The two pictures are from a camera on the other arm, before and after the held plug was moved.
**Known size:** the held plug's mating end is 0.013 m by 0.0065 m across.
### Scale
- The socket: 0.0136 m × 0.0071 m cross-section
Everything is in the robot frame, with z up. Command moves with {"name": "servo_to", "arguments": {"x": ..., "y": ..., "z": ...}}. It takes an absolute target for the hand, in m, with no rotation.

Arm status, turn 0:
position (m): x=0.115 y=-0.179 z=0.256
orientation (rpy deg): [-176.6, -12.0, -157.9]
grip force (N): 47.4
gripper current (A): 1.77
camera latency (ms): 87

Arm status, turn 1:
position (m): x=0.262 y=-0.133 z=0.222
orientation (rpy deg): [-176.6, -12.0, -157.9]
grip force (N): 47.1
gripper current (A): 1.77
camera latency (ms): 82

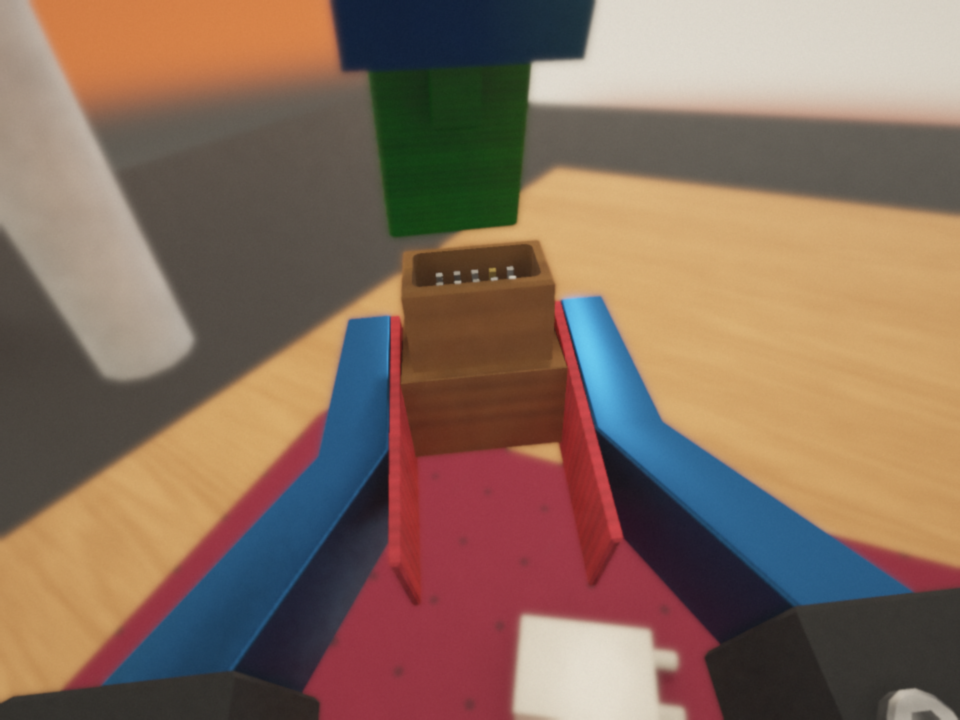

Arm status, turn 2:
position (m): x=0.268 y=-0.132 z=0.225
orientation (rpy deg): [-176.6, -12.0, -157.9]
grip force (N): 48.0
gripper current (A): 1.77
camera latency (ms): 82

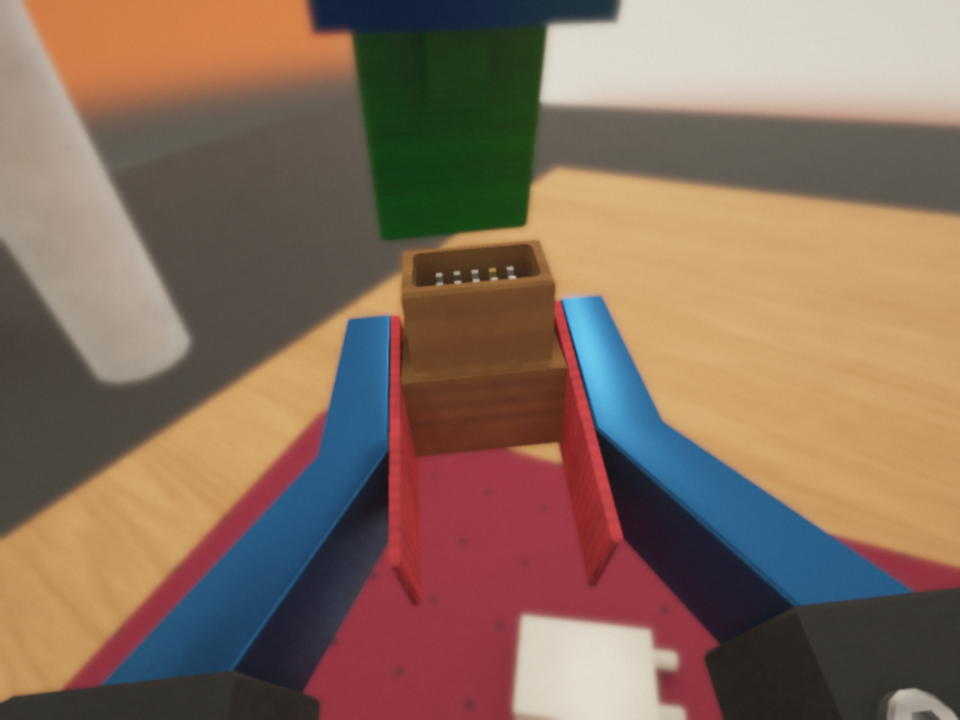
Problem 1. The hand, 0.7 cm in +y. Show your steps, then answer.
Now at x=0.268 y=-0.132 z=0.225
Move by x=0.000 y=0.007 z=0.000
x: 0.268 + 0.000 = 0.268
y: -0.132 + 0.007 = -0.125
z: 0.225 + 0.000 = 0.225
Answer: {"name": "servo_to", "arguments": {"x": 0.268, "y": -0.125, "z": 0.225}}
